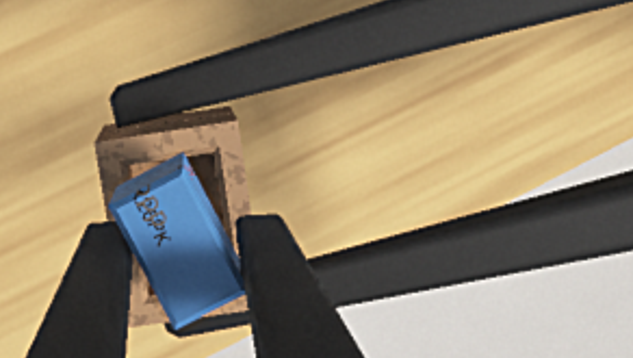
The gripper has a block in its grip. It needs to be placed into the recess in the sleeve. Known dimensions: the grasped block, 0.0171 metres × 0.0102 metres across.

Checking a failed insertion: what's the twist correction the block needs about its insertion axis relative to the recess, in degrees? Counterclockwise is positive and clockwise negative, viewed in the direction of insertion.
-19°
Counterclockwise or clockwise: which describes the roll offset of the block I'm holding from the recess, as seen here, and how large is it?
Counterclockwise, 19°.
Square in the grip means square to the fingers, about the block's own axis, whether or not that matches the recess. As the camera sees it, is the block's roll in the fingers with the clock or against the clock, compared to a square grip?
against the clock
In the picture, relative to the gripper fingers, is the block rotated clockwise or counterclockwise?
It's rotated counterclockwise.
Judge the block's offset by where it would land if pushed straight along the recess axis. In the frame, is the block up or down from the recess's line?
It's up from the line in the frame.
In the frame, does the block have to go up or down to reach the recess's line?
It has to go down in the frame.
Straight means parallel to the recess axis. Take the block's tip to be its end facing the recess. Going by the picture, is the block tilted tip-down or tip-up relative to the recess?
tip-down
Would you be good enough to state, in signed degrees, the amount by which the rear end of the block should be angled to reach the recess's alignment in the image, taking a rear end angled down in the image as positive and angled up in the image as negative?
+2°
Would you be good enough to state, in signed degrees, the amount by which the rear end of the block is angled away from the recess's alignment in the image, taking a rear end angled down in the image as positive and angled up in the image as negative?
-2°
